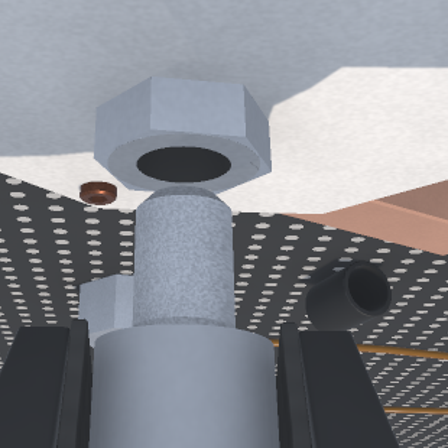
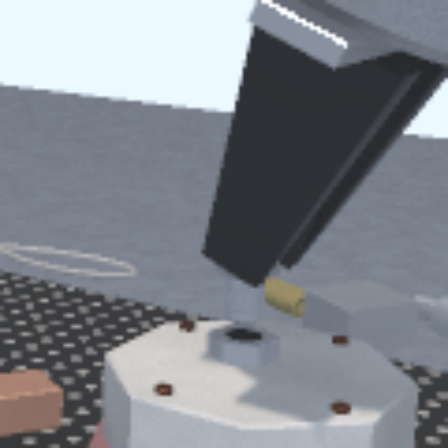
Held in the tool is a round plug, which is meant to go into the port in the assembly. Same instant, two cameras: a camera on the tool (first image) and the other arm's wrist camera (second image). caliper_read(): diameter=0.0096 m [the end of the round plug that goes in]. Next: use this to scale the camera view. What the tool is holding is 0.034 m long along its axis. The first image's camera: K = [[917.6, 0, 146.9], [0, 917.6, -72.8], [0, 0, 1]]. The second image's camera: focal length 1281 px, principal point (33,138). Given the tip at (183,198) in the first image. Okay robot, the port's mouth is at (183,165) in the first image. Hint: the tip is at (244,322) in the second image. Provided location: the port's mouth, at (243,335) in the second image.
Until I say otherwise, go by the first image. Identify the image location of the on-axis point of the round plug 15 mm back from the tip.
(183,358)

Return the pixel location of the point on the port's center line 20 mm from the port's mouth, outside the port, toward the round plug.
(184,376)

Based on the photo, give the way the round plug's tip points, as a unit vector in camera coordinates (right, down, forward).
[0.02, -0.80, 0.60]

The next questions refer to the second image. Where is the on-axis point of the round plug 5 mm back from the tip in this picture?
(245,303)

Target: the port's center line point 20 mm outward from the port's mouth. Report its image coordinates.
(247,261)

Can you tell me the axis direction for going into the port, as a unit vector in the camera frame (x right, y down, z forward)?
[-0.02, 0.98, 0.18]

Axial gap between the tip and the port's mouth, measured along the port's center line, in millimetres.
3 mm

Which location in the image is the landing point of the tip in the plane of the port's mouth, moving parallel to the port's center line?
(243,335)

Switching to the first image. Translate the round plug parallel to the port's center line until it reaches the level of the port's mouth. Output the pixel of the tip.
(183,165)
